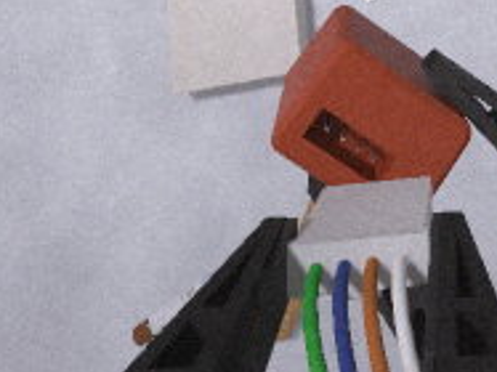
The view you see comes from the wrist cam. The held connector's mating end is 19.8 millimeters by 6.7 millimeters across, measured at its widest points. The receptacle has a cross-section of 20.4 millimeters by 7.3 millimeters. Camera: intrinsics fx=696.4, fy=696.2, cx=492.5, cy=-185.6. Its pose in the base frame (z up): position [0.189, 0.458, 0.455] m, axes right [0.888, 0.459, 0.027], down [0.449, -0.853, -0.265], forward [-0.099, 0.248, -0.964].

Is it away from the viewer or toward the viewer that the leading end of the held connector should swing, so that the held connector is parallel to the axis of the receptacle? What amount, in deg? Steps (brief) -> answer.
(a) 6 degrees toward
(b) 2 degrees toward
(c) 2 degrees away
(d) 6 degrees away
Leading end at (378, 200)
20 mm back along its center line: (364, 247)
If it were straight, that would be at (386, 257)
The difference has a component of 13.6 px toward the viewer
At about 6.51 px/mm, that's 13.6 / 6.51 = 2.1 mm
Its rear end leans asin(2.1 / 20) = 6° that way, so its leading end points away from the viewer
Final answer: a
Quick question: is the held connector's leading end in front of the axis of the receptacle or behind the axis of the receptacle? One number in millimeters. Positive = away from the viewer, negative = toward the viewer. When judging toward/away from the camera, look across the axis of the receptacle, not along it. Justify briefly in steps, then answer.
Leading end at (378, 200), receptacle at (350, 147)
Gap along the axis ≈ 25.6 mm
Pushed straight in, it lands at (371, 147)
Its miss has a component of 4.7 px away from the viewer
Scale that way ≈ 4.62 px/mm
Offset = 4.7 / 4.62 = 1.0 mm
Final answer: 1.0
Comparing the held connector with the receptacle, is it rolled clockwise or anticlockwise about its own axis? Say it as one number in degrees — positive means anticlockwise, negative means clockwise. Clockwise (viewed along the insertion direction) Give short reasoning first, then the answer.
Across its leading end, its midline runs from (325, 205) to (431, 194)
Matched to the receptacle, that would run from (336, 167) to (421, 233)
So it's rolled about 41° anticlockwise
Final answer: 41
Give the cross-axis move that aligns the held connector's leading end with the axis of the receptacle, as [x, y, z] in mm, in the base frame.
[-4.2, -1.9, 1.0]
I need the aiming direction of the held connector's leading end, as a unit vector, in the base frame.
[-0.06, 0.08, -0.99]
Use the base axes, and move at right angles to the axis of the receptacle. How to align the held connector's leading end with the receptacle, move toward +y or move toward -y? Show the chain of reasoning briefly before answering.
Move to the right ≈ -4.6 mm, along [0.79, 0.58, -0.17]
Move away from the viewer ≈ -1.0 mm, along [0.55, -0.81, -0.20]
y: -4.6 × 0.58 + -1.0 × -0.81 = -1.9 mm
Final answer: -y
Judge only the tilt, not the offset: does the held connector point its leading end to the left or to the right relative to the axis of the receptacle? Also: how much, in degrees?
right, 10 degrees
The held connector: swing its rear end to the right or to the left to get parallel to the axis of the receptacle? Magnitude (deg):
right, 10 degrees
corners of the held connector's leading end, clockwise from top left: (324, 186), (430, 175), (433, 213), (326, 225)
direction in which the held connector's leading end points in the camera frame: [-0.04, 0.17, 0.98]
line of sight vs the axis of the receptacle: 20 degrees
